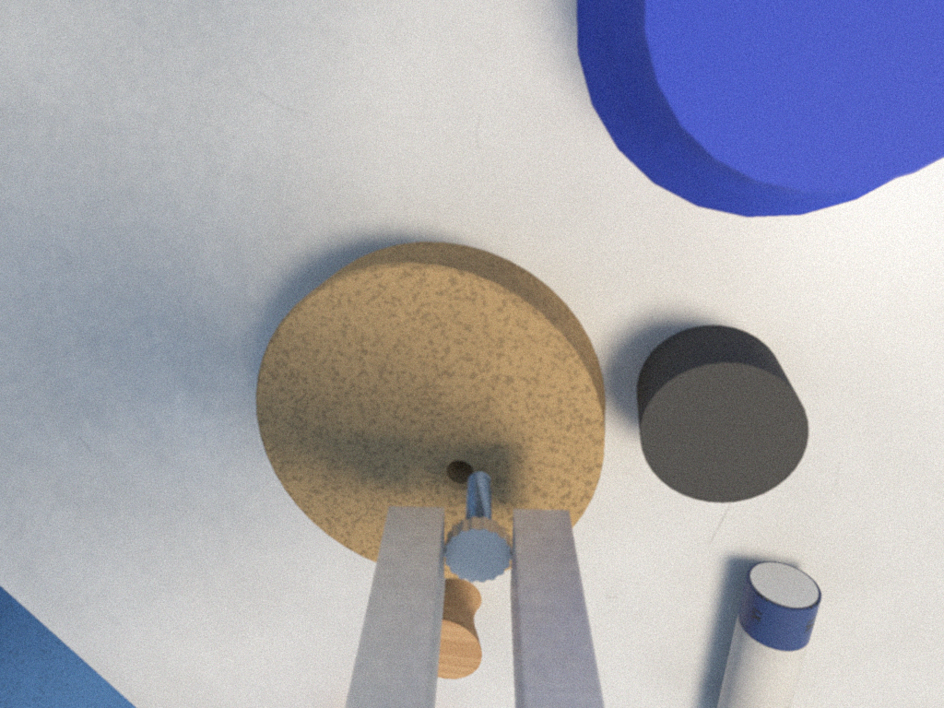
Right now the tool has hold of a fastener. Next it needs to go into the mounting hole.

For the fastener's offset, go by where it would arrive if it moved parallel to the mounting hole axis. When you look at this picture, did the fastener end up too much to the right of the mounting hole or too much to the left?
right
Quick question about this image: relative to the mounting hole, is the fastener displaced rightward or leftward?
It's displaced rightward.
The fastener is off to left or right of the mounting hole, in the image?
Right
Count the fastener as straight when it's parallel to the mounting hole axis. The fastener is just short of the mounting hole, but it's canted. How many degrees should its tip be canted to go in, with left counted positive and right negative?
-9°
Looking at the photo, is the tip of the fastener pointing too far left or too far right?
It's pointing too far left.
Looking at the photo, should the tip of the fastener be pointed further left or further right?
It should be pointed further right.
